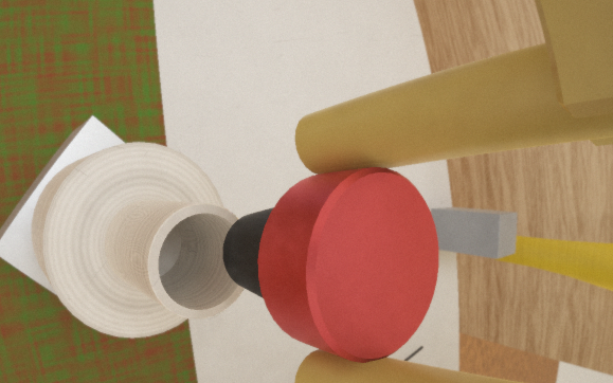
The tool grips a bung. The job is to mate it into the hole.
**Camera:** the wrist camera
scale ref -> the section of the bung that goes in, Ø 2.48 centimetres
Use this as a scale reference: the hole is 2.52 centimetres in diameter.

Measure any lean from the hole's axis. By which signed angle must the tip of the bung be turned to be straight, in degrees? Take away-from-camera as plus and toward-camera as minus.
-4°

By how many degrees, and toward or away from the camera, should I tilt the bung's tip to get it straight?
4 degrees, toward the camera.

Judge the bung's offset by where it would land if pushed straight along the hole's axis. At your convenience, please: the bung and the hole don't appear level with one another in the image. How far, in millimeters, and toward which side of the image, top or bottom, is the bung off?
Toward the top, 6.1 mm

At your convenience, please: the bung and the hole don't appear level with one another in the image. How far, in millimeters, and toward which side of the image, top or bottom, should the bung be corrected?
Toward the bottom, 6.1 mm

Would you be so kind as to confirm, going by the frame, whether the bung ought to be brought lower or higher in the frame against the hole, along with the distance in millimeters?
Lower, 6.1 mm

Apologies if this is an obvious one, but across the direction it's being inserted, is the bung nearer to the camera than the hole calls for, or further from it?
further

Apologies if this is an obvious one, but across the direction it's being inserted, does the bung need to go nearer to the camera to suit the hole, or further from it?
nearer

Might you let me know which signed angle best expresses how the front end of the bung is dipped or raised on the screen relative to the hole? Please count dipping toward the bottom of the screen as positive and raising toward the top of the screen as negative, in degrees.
+3°
